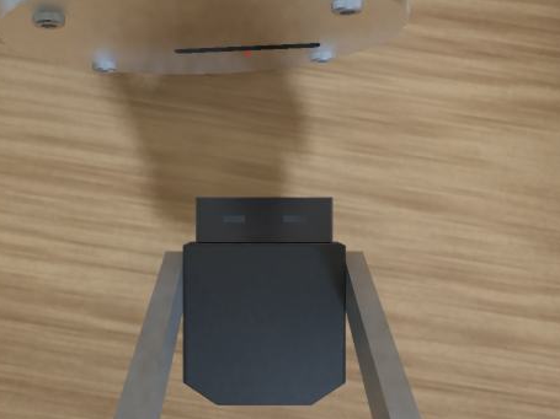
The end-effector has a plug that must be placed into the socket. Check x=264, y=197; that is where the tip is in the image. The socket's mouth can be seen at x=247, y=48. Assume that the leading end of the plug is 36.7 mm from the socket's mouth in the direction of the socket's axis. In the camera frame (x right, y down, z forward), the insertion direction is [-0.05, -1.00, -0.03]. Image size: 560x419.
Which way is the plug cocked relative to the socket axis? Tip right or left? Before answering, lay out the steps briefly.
Tip at x=264, y=197
50 mm back along its center line: x=264, y=390
If it were straight, that would be at x=273, y=390
The difference has a component of 8.9 px left
At about 3.88 px/mm, that's 8.9 / 3.88 = 2.3 mm
Its back end leans asin(2.3 / 50) = 3° that way, so its tip points right
Answer: Right

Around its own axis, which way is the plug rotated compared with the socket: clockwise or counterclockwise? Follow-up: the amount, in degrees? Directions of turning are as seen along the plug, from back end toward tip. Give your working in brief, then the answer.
Across its tip, its midline runs from x=196, y=197 to x=332, y=197
Matched to the socket, that would run from x=196, y=197 to x=332, y=197
So it's rolled about 0°
Answer: 0°

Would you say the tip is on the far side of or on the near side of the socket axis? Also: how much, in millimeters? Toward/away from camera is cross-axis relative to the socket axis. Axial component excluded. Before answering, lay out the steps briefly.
Tip at x=264, y=197, socket at x=247, y=48
Gap along the axis ≈ 36.7 mm
Pushed straight in, it lands at x=257, y=53
Its miss has a component of 5.5 px to the far side
Scale that way ≈ 0.86 px/mm
Offset = 5.5 / 0.86 = 6.4 mm
Answer: 6.4 mm to the far side
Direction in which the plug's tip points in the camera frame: [0.00, -1.00, -0.03]
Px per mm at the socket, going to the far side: 0.9
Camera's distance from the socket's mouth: 17.0 cm
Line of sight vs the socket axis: 78°
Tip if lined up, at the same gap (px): x=254, y=197
